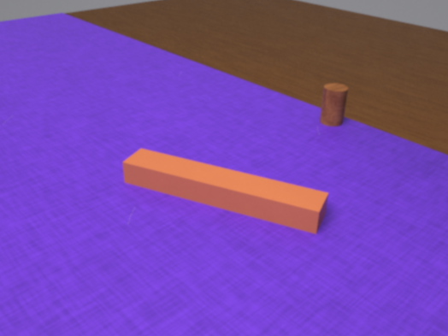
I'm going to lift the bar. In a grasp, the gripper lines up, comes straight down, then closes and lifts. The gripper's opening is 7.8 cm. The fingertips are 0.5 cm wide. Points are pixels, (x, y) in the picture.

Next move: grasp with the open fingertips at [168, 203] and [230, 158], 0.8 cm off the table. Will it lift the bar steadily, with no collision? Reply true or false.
true
